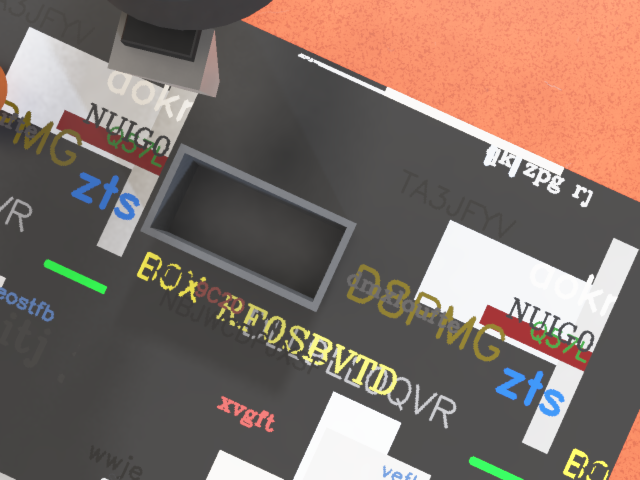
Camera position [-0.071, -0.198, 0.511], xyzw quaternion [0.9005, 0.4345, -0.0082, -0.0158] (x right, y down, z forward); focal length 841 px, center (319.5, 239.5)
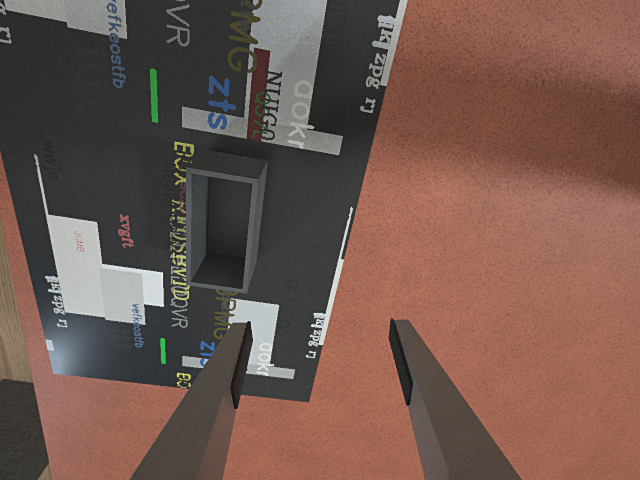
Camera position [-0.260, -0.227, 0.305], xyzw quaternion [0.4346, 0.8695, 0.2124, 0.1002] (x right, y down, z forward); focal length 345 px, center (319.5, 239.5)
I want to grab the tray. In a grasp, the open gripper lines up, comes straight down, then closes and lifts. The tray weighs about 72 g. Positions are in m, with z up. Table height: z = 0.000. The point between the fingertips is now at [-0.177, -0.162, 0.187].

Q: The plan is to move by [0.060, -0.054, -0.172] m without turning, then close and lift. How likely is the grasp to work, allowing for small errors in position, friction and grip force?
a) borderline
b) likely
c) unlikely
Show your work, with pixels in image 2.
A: Open fingertips: [197, 213] and [264, 212]
Their height above the table: 0.015 m
Way in: clear.
The fingers overlap it by 0.041 m from their tips.
Width at the pads: 0.055 m
Once gripped, the pads press on it about 10° from head-on.
Weight: about 72 g
Center of mass: [228, 220], 0.004 m horizontally from the middle of where it's gripped
The pads can hold that.
Answer: b

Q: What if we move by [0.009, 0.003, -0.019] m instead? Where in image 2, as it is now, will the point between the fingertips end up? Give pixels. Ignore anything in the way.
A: [314, 316]

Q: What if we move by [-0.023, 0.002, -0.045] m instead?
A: [348, 247]

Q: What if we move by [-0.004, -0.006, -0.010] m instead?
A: [315, 304]

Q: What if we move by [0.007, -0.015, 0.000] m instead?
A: [284, 323]
